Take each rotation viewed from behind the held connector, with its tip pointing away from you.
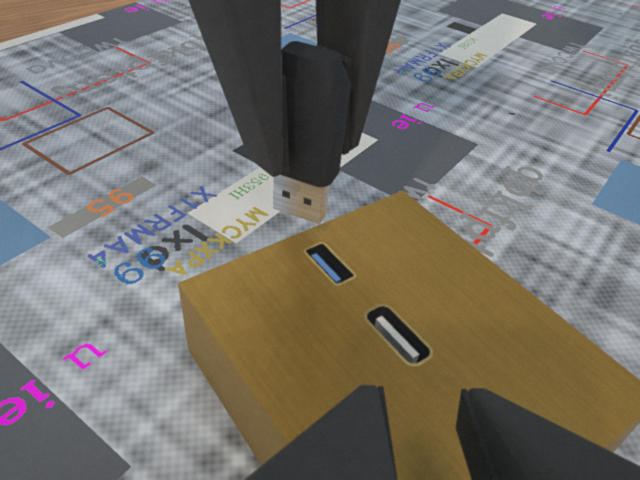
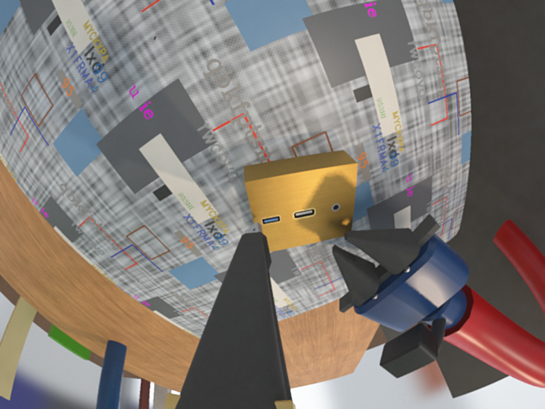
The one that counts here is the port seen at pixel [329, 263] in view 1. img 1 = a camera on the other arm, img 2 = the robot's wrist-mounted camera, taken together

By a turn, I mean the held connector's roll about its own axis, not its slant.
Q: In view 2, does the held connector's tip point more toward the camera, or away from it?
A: away

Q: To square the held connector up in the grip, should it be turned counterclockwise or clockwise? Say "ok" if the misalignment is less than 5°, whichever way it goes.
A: clockwise
